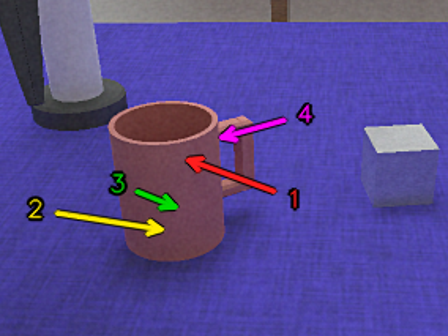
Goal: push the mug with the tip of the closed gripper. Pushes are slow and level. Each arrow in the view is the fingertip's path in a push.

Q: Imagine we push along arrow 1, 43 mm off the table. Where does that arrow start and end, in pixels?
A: From (273, 191) to (188, 159)

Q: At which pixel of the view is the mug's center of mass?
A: (179, 184)

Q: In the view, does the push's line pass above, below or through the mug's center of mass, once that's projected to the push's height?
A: Above it

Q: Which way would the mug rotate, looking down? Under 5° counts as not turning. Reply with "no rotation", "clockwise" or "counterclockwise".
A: counterclockwise
